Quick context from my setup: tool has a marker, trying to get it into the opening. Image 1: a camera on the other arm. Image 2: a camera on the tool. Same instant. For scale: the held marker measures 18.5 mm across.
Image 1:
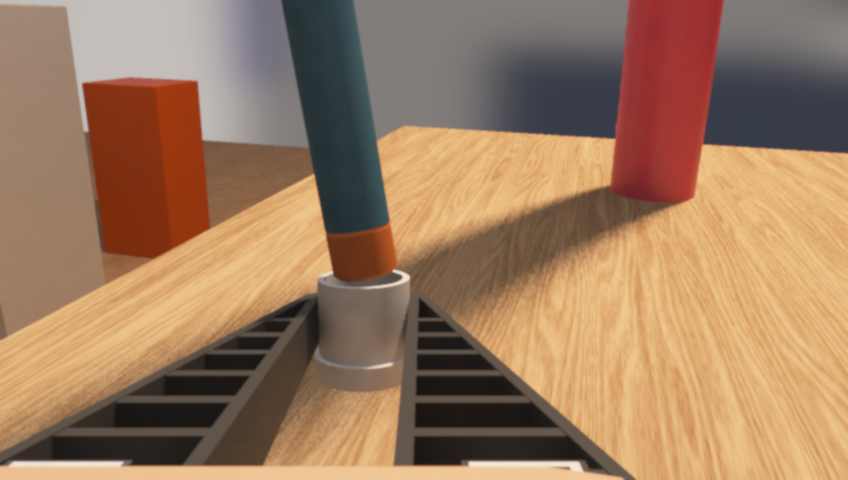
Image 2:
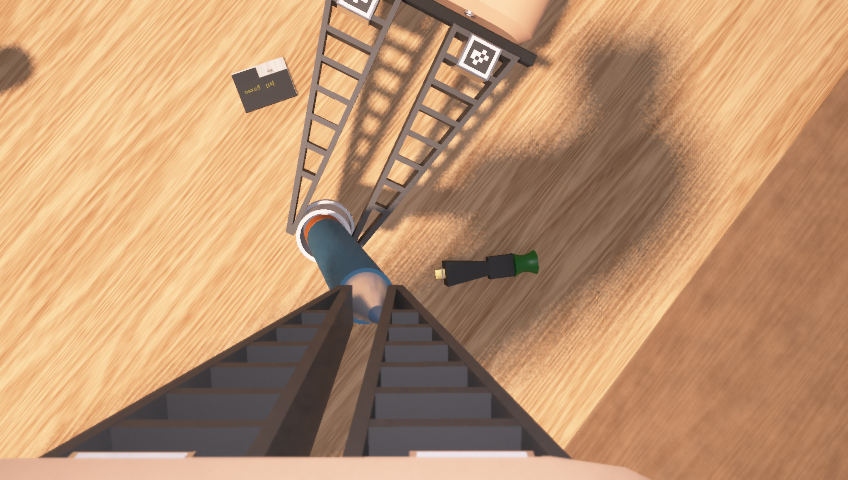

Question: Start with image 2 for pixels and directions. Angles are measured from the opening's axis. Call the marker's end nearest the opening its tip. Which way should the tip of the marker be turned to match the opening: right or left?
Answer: Right
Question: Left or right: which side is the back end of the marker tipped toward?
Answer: Right
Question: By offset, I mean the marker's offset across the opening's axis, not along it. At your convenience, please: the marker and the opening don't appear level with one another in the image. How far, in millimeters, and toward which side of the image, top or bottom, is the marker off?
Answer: Toward the top, 2.2 mm
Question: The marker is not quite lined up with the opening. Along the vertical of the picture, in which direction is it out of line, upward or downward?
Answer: Upward
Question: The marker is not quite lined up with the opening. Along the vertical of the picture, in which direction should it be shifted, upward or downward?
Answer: Downward
